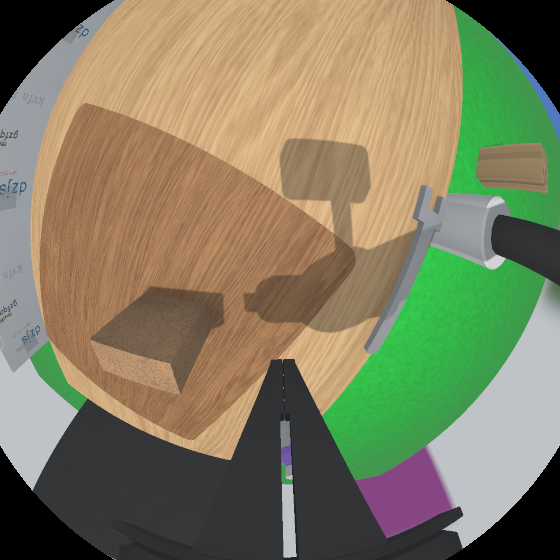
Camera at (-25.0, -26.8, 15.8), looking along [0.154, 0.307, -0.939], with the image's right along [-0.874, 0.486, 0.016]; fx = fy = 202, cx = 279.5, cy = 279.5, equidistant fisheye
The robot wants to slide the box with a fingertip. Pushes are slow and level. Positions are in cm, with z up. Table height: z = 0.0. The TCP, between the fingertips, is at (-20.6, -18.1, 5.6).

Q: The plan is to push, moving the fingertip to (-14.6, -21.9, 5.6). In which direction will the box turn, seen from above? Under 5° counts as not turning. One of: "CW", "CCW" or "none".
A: none

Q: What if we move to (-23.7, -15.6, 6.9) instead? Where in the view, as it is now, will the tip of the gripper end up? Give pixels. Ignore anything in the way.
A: (341, 380)
